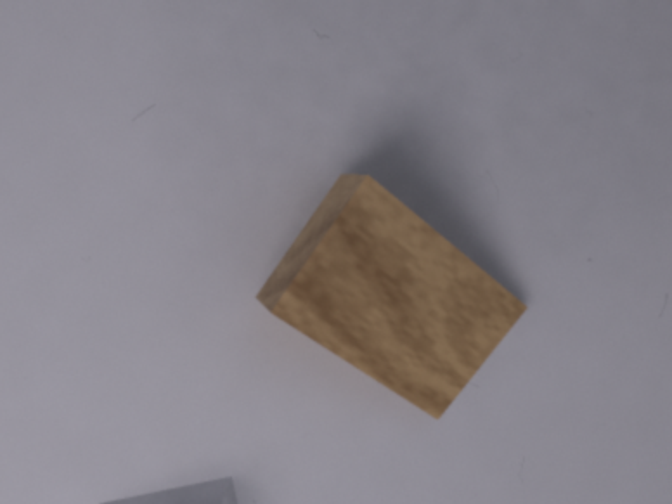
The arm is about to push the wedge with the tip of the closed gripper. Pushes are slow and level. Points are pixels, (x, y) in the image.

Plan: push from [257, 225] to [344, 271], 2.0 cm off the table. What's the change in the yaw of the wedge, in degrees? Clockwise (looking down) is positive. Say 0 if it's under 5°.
0
